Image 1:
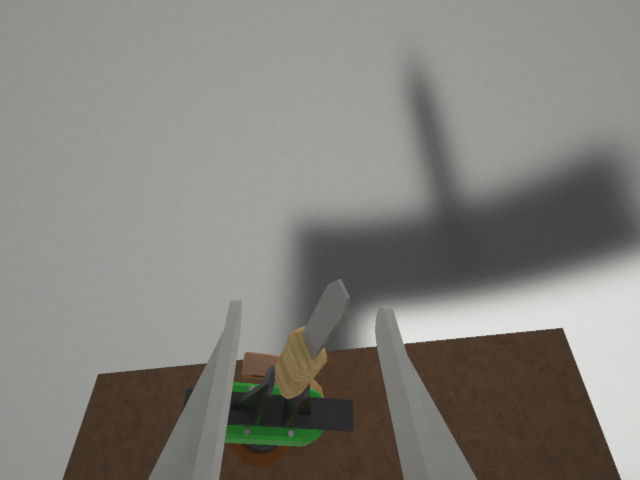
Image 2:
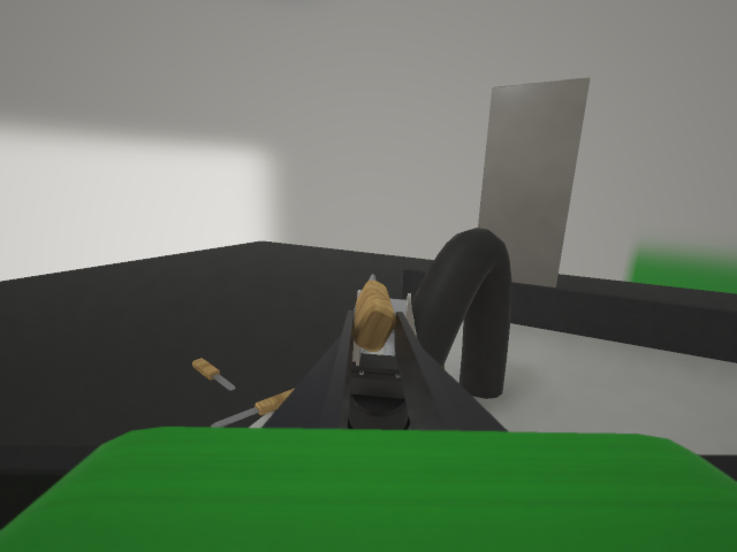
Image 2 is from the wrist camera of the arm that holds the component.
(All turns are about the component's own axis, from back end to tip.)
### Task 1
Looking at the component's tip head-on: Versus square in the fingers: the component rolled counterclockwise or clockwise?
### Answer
counterclockwise
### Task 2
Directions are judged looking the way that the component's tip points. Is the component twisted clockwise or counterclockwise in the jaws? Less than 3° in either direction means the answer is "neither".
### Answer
clockwise
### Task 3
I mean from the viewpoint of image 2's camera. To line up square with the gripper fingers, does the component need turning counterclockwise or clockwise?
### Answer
counterclockwise
